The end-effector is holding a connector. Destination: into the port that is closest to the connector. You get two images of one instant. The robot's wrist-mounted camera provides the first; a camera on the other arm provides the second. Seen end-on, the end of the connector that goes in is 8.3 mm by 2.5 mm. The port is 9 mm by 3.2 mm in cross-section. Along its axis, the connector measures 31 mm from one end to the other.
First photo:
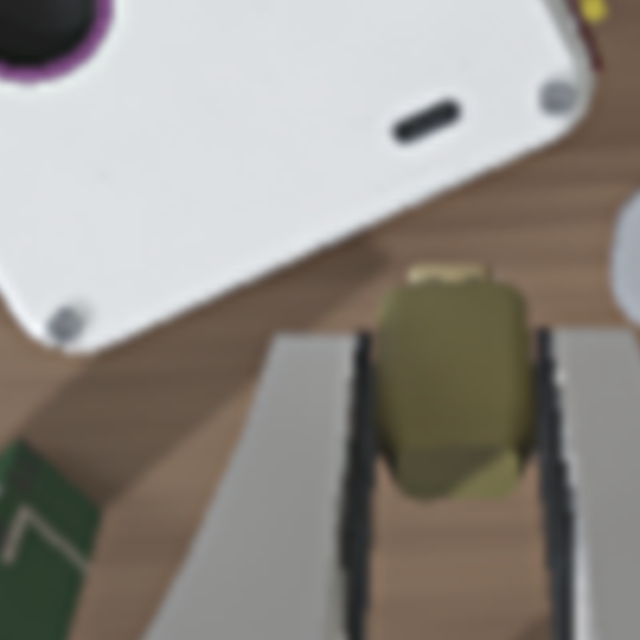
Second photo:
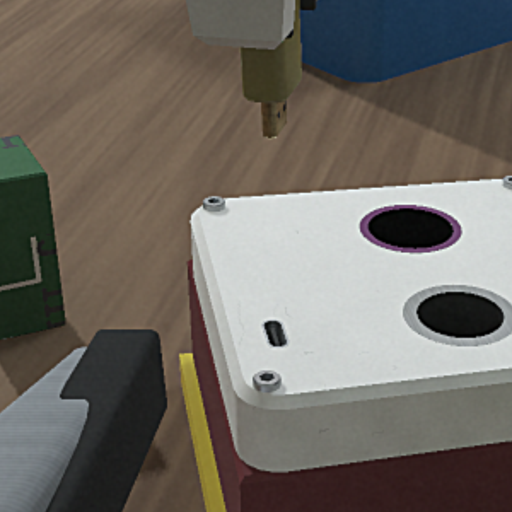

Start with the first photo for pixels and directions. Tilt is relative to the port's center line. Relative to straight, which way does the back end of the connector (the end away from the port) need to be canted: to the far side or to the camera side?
Camera side
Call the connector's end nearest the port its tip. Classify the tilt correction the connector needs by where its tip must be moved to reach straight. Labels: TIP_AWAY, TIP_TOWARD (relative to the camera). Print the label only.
TIP_AWAY
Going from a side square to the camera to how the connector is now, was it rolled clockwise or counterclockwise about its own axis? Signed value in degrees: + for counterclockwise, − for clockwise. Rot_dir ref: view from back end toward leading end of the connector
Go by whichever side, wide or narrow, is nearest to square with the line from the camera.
0.0
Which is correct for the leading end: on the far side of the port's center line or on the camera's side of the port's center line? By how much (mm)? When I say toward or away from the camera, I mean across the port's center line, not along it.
Camera's side, 0.8 mm
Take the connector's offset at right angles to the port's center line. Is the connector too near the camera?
Yes
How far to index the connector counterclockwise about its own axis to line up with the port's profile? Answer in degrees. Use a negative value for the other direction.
24.9
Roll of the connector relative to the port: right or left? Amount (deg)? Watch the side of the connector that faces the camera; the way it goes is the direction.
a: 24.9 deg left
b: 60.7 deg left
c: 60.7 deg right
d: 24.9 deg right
d
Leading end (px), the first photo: [452, 275]
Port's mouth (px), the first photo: [426, 122]
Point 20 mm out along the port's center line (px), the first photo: [429, 191]
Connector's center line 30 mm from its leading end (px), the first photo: [456, 467]
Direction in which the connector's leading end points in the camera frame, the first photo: [-0.01, -0.32, 0.95]
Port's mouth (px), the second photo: [275, 333]
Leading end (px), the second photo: [275, 130]
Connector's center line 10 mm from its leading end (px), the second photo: [272, 71]
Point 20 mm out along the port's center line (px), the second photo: [274, 238]
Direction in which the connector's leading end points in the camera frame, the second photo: [-0.03, 0.86, 0.51]
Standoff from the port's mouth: 41.3 mm
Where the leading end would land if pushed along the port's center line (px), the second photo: [277, 339]
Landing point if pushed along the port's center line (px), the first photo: [441, 114]
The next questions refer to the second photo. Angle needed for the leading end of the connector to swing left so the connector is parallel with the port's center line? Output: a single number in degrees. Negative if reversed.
2.0
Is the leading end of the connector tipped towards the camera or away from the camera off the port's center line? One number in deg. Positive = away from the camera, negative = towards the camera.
-1.9
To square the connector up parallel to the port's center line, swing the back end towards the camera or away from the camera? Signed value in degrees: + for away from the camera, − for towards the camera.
-1.9
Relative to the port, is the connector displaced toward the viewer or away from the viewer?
Toward the viewer
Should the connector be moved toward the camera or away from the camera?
away from the camera
